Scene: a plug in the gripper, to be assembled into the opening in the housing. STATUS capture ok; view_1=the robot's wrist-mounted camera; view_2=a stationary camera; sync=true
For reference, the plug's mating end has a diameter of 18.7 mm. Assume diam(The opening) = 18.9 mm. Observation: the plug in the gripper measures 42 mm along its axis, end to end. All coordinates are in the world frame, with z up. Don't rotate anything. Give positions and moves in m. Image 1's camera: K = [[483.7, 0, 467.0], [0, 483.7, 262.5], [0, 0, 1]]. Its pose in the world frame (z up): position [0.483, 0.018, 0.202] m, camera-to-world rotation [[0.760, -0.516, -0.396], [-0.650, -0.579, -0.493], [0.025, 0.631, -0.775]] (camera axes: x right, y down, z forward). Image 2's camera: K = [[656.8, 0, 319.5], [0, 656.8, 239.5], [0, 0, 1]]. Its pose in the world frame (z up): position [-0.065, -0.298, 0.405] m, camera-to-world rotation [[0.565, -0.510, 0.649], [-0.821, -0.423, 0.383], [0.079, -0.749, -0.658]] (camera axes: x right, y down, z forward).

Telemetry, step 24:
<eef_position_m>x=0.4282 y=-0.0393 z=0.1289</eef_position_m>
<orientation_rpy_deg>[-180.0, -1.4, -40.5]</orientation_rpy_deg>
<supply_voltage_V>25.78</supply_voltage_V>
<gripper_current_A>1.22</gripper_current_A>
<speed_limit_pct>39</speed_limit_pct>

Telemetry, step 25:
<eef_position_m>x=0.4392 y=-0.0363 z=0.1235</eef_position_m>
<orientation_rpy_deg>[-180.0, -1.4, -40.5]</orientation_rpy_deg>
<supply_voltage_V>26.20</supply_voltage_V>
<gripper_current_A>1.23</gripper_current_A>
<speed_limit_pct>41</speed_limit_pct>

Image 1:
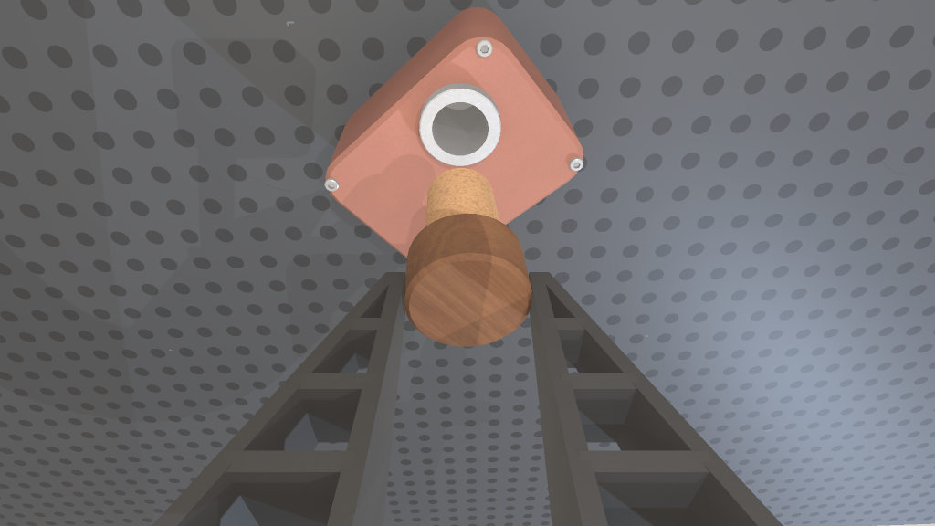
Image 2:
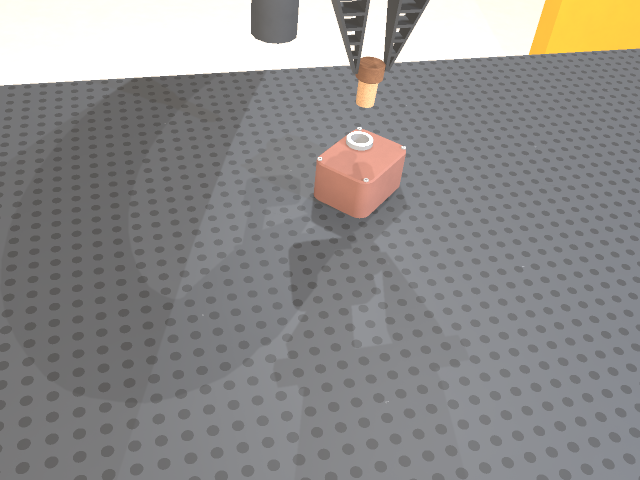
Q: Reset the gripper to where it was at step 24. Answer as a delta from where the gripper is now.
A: x=-0.0110 y=-0.0030 z=0.0054

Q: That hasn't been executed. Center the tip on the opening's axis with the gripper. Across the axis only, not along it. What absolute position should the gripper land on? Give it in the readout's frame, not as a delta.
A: x=0.4404 y=-0.0358 z=0.1235

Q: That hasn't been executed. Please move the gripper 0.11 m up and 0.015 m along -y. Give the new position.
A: x=0.4392 y=-0.0513 z=0.2335

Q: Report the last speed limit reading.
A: 41%
